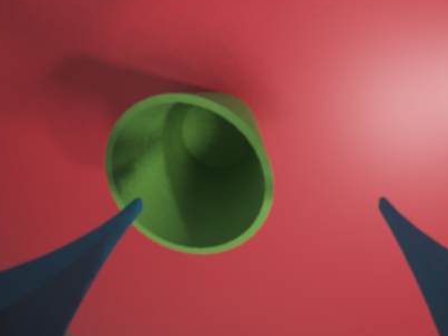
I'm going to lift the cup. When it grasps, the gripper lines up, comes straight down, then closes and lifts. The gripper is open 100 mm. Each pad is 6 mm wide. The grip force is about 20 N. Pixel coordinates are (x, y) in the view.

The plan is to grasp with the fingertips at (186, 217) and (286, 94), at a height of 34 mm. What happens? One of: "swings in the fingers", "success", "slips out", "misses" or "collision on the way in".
success
